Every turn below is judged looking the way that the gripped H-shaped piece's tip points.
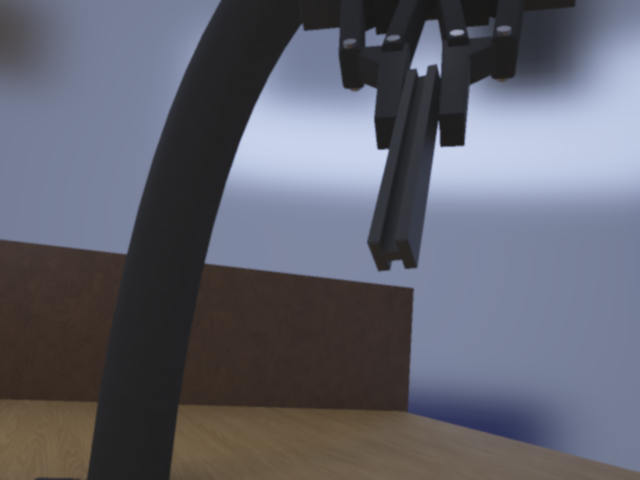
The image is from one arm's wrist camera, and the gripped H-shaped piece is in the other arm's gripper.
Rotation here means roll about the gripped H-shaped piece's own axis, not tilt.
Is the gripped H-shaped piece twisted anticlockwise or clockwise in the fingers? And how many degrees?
clockwise, 10°
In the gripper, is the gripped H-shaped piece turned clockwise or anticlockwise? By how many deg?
clockwise, 10°
